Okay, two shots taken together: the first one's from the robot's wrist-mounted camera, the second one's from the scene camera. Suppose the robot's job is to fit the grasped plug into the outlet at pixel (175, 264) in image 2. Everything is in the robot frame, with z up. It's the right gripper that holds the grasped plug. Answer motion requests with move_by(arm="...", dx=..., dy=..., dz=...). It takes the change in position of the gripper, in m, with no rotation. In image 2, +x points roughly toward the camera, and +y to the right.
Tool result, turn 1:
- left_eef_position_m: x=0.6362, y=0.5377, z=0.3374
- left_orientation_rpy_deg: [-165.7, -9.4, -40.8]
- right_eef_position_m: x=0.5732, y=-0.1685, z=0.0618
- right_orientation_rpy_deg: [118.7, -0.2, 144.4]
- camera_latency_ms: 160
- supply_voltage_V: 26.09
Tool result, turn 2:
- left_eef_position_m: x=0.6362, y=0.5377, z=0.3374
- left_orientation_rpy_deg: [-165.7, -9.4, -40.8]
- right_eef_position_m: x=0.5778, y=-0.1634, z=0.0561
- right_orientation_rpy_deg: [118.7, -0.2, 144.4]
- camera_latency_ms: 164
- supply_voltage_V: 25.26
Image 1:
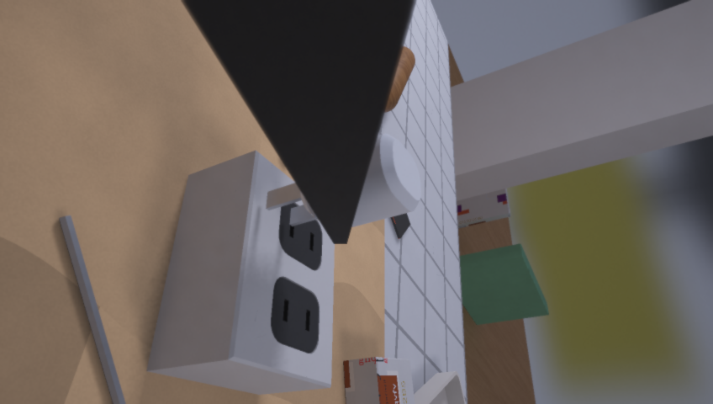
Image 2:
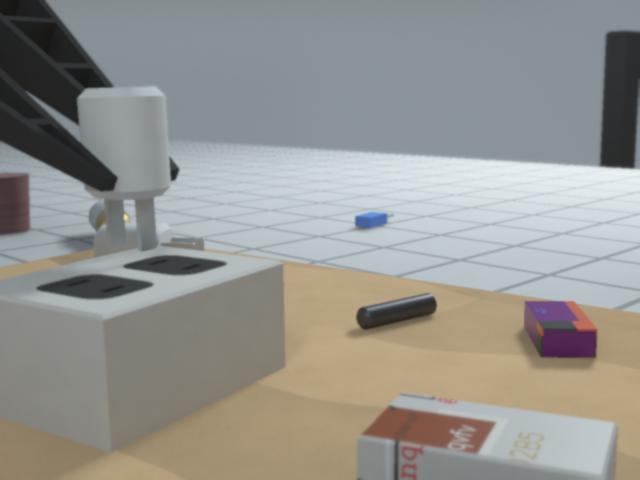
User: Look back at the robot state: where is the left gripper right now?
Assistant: x=0.6362, y=0.5377, z=0.3374
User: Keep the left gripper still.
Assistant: move_by(arm="left", dx=0.0000, dy=0.0000, dz=0.0000)
